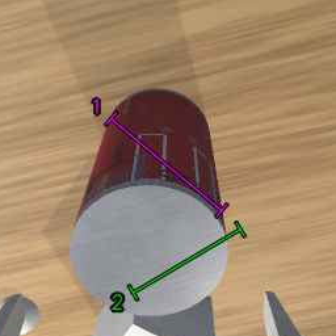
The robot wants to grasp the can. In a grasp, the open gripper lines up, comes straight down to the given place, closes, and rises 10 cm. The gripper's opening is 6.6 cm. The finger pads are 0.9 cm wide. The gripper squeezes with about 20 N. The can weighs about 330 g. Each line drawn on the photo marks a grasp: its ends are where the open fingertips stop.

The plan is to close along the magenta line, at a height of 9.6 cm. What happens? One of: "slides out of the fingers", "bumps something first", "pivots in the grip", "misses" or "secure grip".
bumps something first
